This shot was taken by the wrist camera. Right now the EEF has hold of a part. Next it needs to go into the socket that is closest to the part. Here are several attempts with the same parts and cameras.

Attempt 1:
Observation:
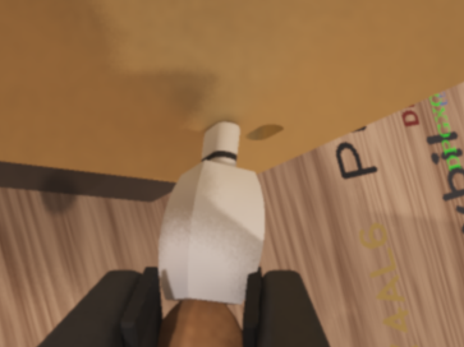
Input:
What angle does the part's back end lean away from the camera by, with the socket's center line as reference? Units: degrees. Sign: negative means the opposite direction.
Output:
-2
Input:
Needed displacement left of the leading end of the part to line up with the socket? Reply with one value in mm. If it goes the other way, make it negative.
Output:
-6.1
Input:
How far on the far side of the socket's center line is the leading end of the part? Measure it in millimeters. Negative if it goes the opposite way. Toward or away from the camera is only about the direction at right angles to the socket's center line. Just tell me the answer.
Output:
-1.9
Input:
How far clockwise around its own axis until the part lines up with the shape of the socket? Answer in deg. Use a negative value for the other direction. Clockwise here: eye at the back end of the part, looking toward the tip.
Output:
3
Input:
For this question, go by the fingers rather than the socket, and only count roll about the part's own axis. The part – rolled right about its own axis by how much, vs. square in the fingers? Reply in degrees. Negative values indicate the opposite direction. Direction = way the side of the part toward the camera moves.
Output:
29
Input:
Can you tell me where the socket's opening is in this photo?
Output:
(263, 132)
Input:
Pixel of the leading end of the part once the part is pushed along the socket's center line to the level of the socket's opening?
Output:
(222, 128)
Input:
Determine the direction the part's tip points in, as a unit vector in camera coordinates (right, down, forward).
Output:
[0.09, -0.97, 0.22]

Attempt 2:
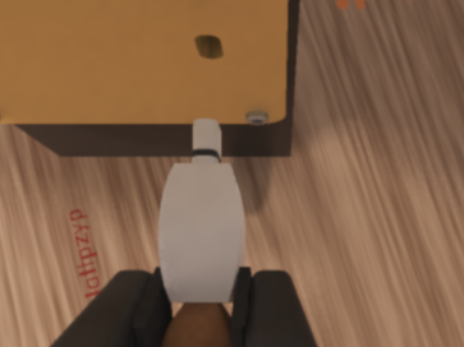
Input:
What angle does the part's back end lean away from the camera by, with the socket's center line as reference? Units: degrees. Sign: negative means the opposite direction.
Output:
0
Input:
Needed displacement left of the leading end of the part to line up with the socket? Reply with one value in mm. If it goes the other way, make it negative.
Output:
0.0
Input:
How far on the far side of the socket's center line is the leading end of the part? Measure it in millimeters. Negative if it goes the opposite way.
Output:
0.0
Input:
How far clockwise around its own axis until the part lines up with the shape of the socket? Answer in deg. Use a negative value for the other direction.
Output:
0
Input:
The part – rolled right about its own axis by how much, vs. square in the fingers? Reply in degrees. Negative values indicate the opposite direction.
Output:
0
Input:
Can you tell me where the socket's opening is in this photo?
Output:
(209, 47)
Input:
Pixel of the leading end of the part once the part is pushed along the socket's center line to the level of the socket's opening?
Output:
(209, 47)
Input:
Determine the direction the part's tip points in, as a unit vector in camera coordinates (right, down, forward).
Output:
[0.00, -0.99, 0.16]

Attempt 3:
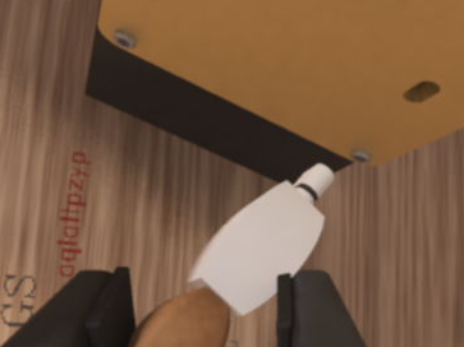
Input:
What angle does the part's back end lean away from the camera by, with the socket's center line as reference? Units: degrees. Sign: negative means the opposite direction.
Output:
-10
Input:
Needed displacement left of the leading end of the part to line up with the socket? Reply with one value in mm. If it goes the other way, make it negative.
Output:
-11.4
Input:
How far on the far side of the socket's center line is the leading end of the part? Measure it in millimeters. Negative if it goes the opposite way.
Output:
-3.2
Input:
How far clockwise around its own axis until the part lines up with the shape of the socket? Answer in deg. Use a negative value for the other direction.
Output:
2
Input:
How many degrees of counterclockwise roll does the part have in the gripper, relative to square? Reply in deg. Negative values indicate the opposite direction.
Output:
-26
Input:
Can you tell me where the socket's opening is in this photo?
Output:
(421, 92)
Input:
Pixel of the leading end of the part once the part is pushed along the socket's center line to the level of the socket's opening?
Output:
(356, 63)
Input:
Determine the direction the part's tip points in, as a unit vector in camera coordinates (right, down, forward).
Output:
[0.61, -0.70, 0.38]

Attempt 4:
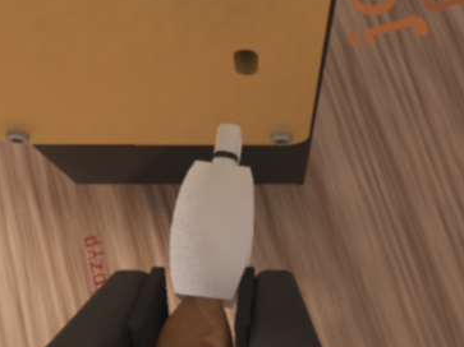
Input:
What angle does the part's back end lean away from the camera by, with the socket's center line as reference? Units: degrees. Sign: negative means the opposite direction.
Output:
-2
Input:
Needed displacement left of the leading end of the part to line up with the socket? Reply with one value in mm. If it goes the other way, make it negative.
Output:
-2.1
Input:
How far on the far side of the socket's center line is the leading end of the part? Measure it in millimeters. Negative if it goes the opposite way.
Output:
0.3
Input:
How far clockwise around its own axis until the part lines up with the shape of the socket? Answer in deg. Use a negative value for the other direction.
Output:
-2
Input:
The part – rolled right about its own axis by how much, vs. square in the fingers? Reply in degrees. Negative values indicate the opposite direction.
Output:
3
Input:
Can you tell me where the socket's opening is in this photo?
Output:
(246, 62)
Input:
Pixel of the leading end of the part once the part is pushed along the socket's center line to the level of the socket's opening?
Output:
(231, 63)
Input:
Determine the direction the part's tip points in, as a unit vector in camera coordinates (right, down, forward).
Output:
[0.11, -0.95, 0.28]

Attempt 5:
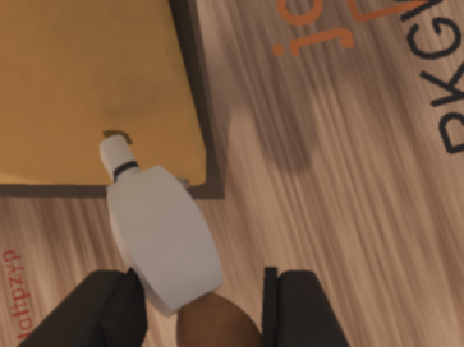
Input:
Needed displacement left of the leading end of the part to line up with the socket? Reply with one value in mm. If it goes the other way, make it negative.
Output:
-0.9
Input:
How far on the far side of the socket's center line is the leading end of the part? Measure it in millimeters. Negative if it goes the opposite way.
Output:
-6.6
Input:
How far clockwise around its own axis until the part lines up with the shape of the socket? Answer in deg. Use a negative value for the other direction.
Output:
-13
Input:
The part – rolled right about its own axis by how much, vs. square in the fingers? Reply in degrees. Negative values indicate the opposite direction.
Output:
17
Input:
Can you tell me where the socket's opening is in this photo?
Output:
(118, 138)
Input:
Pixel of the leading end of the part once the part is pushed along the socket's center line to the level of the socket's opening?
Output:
(112, 124)
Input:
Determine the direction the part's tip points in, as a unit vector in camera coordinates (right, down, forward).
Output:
[-0.49, -0.87, 0.12]

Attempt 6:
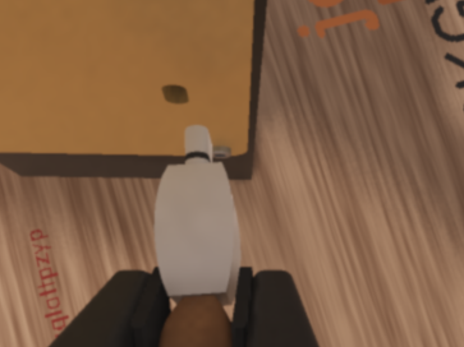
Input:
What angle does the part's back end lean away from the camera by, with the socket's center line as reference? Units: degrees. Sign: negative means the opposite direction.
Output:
-10
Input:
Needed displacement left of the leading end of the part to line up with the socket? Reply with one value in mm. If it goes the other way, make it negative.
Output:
3.6
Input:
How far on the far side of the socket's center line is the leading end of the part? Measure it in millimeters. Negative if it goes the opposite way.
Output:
-1.3
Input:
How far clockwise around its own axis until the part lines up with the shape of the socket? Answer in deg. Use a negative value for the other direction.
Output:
4
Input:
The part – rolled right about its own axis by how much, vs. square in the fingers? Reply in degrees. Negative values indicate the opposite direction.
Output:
0
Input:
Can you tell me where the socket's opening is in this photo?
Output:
(175, 94)
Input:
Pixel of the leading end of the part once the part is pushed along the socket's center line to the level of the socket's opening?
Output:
(199, 93)
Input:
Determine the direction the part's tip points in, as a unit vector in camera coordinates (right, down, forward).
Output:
[-0.06, -0.94, 0.33]

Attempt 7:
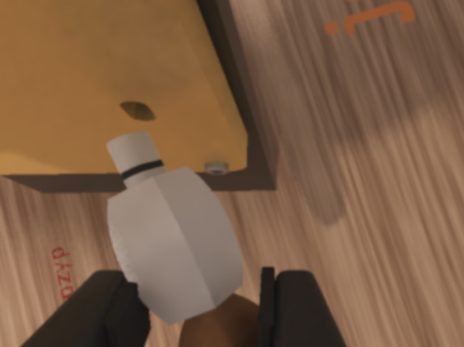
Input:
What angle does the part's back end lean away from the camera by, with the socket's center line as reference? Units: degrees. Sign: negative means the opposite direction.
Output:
6
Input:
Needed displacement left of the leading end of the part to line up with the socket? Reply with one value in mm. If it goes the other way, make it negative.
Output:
-1.3
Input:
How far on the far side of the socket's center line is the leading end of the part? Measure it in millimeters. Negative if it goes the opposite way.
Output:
-0.8
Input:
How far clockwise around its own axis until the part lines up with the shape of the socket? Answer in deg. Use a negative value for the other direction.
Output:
19
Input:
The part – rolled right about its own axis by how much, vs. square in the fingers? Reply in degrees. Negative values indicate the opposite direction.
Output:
-20
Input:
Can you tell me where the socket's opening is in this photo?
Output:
(138, 111)
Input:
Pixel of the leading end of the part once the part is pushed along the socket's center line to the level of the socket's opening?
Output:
(128, 109)
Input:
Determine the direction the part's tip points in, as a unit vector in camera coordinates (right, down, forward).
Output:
[-0.42, -0.90, -0.07]

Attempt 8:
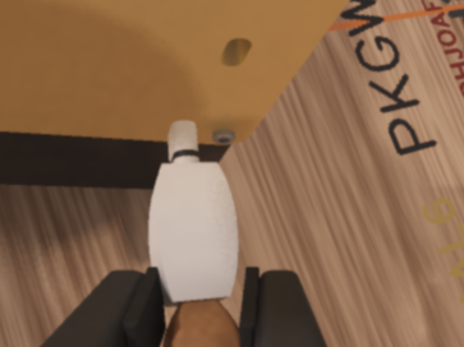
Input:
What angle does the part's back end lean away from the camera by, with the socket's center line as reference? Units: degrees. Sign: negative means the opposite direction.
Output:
3
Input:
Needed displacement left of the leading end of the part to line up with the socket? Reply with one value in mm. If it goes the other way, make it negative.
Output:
-8.4
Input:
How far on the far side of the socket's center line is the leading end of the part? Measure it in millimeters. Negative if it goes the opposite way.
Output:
1.0
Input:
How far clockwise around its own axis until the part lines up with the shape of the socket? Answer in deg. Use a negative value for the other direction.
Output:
3
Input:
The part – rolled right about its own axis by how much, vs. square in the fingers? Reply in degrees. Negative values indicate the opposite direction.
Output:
17
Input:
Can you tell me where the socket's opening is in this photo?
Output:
(235, 52)
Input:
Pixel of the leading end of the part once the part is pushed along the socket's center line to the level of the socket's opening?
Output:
(178, 57)
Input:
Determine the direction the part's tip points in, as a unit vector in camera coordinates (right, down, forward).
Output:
[-0.12, -0.97, 0.20]
